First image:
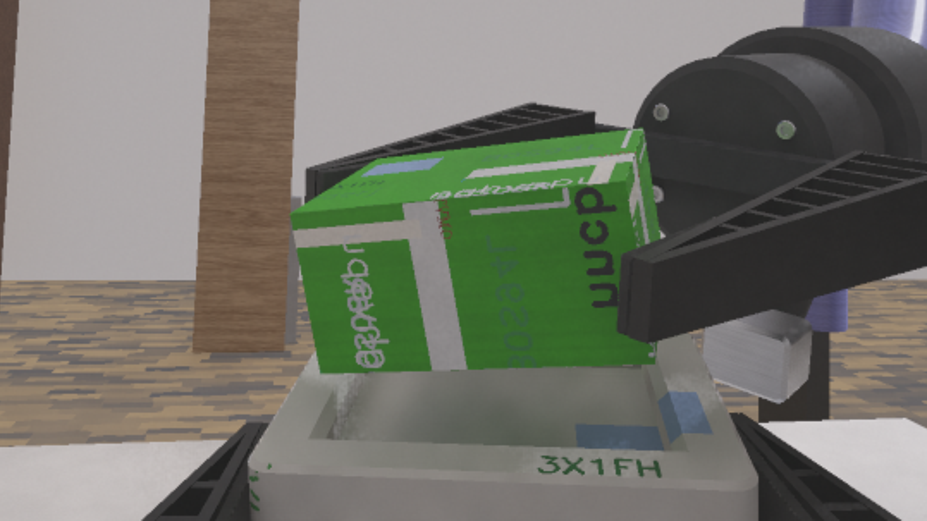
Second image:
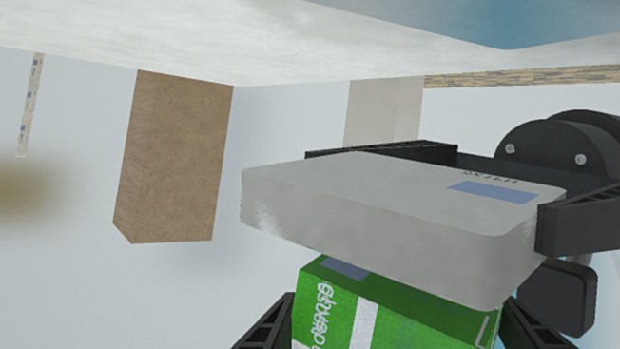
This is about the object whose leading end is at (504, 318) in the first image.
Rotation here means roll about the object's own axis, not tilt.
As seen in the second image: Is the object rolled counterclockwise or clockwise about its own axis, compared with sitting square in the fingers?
clockwise
